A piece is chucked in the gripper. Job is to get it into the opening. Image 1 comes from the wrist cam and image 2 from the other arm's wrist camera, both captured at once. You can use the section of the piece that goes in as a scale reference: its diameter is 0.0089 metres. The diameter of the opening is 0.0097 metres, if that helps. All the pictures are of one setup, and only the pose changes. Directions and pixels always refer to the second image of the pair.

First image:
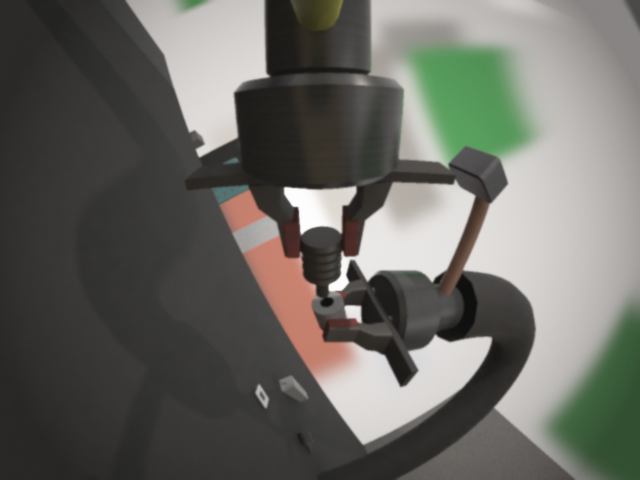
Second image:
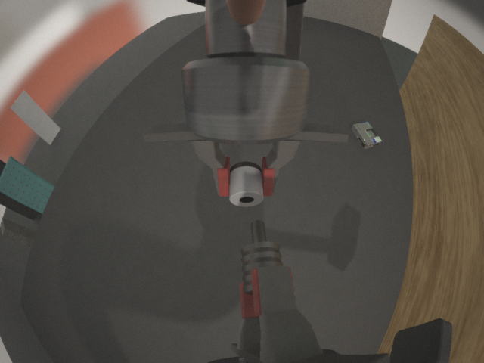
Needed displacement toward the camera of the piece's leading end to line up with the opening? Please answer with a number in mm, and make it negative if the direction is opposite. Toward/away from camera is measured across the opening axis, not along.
1.4
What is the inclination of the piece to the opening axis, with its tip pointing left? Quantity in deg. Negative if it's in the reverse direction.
2
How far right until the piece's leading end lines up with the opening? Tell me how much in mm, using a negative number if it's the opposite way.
-6.3
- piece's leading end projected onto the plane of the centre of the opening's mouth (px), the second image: (256, 200)
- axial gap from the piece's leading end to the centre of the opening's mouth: 16.6 mm

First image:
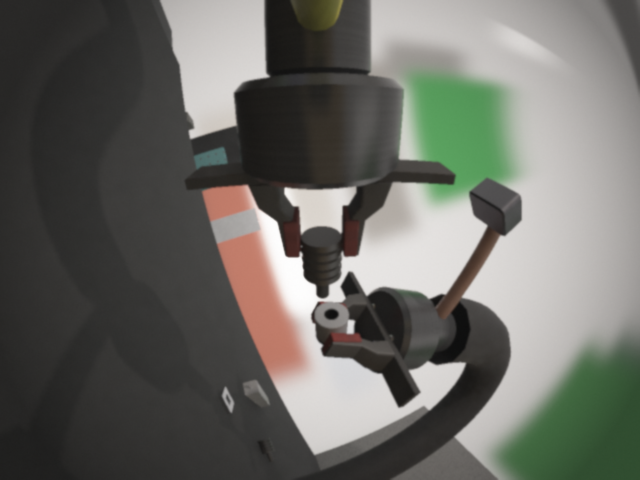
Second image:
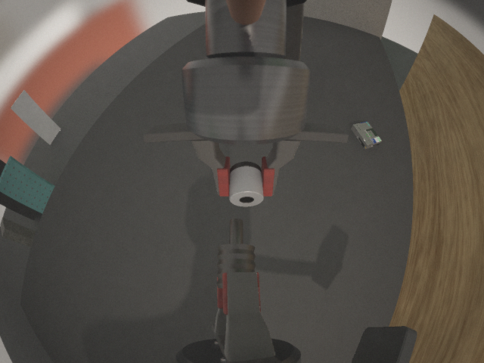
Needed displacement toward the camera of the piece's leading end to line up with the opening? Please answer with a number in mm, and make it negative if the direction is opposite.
4.1
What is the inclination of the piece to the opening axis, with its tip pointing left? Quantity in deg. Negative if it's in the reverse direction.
-1
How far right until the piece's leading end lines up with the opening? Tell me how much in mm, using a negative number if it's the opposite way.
7.3
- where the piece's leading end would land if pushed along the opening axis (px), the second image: (236, 202)
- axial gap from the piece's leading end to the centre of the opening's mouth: 13.2 mm
